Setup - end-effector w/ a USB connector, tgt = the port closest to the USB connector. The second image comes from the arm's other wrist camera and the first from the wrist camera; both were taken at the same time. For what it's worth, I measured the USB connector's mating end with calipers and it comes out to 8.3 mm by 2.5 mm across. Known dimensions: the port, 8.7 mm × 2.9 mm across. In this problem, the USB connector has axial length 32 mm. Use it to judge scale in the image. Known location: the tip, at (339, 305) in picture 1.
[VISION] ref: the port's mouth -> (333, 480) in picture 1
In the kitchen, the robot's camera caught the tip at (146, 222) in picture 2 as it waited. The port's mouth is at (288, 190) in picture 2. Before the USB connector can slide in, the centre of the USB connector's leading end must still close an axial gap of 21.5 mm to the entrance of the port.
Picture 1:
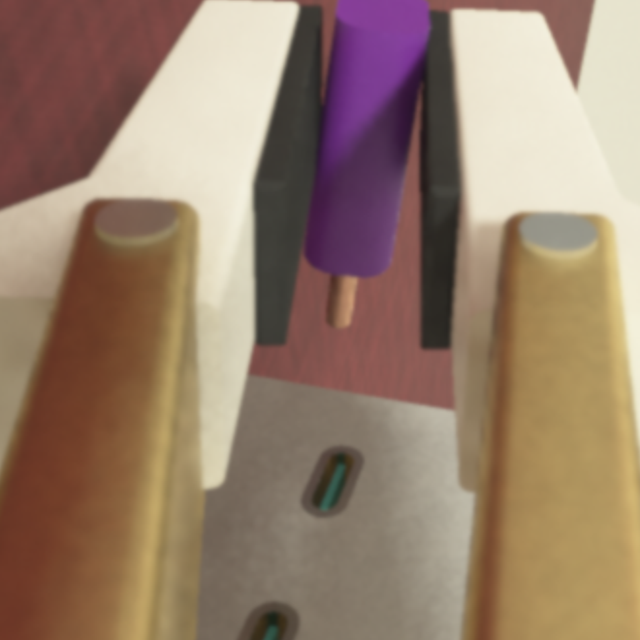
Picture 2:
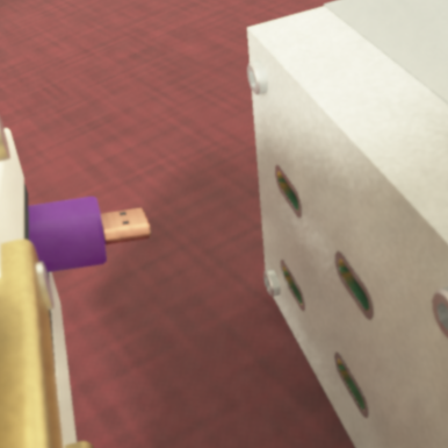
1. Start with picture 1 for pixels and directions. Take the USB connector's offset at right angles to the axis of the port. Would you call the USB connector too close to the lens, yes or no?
No
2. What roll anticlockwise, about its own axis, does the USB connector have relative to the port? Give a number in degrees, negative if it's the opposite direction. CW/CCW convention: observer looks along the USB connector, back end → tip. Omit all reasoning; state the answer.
+13.4
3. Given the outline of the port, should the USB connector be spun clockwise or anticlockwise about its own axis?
Clockwise
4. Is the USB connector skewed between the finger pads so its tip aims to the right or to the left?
Left
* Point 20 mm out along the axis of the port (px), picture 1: (335, 325)
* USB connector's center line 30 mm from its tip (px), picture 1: (380, 26)
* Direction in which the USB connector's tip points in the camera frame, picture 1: [-0.17, 0.91, 0.38]
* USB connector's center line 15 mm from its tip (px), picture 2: (49, 236)
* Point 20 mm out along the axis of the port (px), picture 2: (158, 224)
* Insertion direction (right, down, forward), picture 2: [0.97, -0.25, -0.05]
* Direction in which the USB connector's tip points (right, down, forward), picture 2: [0.99, -0.15, -0.03]
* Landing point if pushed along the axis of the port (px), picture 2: (284, 186)
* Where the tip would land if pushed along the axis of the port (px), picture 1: (336, 471)
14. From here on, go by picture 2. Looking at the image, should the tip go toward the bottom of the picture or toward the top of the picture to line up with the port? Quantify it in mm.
Down, 0.8 mm
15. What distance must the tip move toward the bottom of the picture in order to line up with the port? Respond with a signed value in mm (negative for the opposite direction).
+0.8
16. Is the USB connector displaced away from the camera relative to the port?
Yes
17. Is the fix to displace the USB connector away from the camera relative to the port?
No
